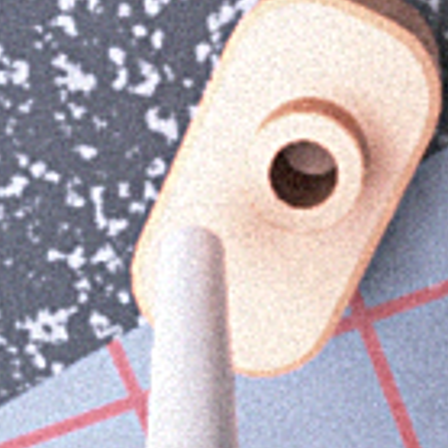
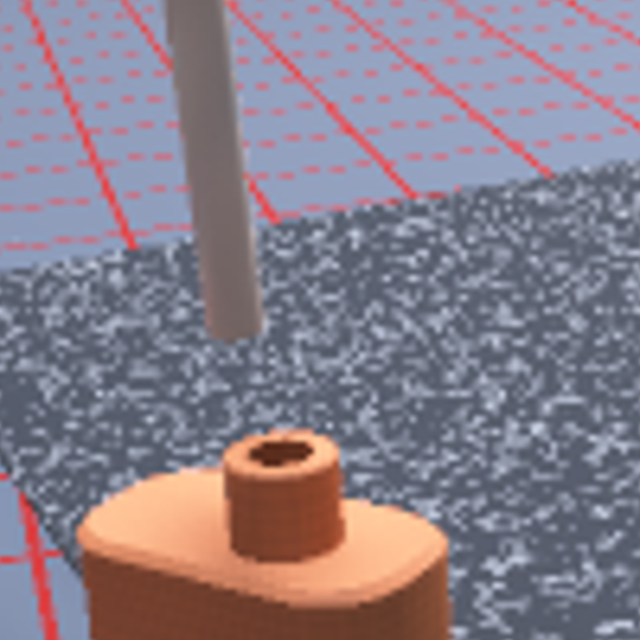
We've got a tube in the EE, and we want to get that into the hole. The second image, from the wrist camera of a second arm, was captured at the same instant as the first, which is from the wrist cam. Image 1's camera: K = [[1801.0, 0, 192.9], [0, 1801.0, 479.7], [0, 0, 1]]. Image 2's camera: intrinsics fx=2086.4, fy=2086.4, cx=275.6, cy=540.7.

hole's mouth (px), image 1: (303, 174)
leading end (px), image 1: (193, 256)
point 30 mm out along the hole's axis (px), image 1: (285, 226)
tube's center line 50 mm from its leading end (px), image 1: (193, 379)
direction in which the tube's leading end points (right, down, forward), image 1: [0.00, -0.36, 0.93]
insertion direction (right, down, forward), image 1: [0.12, -0.35, 0.93]
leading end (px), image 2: (236, 327)
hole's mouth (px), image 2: (280, 452)
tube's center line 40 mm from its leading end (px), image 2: (199, 43)
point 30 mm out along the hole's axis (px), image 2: (262, 235)
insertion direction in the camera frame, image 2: [0.08, 0.91, 0.42]
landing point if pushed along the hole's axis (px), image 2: (244, 417)
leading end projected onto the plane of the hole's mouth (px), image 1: (205, 232)
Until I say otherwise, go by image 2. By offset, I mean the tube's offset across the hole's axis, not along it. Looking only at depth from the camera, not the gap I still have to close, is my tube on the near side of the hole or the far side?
It's on the far side.
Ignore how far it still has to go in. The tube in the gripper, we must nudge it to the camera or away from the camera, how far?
To the camera, 14 mm.
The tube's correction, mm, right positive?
4 mm
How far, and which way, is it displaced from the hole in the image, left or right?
4 mm left
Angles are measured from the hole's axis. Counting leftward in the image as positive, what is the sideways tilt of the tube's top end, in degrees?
2°
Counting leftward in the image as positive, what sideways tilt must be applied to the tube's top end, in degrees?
-2°
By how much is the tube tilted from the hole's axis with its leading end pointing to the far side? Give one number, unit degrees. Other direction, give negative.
+7
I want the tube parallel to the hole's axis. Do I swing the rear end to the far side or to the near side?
far side
